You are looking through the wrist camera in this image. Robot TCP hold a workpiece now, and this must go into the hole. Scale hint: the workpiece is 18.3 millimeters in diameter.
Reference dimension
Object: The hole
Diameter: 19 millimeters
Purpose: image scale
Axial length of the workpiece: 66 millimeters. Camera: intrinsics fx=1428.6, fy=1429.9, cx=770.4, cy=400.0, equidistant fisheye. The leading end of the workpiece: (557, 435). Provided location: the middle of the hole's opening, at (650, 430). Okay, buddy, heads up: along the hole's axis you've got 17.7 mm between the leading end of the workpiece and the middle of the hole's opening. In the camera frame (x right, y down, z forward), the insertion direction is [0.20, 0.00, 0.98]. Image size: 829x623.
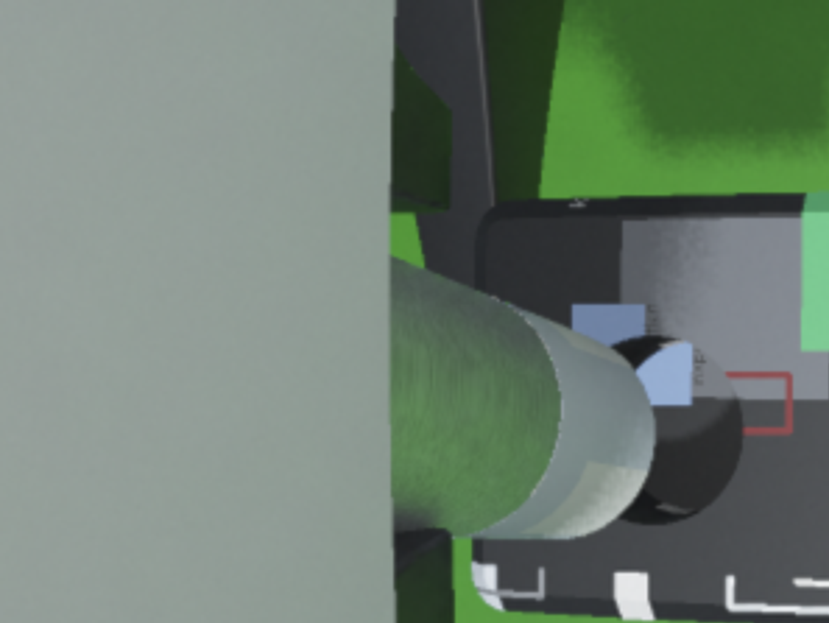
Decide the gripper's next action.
Tilt the workpiece's rear end 6° down in the image, pivoting on its tip. Shift the workpiece 3.4 mm towards the camera. Then slide it straight in.
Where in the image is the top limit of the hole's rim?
(642, 335)
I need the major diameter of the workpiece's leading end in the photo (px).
206 px
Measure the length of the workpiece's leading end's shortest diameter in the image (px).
190 px
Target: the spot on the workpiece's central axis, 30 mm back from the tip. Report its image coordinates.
(402, 403)
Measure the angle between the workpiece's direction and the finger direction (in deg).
11°
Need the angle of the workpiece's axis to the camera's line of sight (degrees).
21°
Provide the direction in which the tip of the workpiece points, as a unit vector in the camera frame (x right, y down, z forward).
[0.22, 0.10, 0.97]
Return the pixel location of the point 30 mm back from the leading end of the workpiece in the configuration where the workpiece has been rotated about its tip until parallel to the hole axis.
(408, 448)
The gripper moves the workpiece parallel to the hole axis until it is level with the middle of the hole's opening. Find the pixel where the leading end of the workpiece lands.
(618, 430)
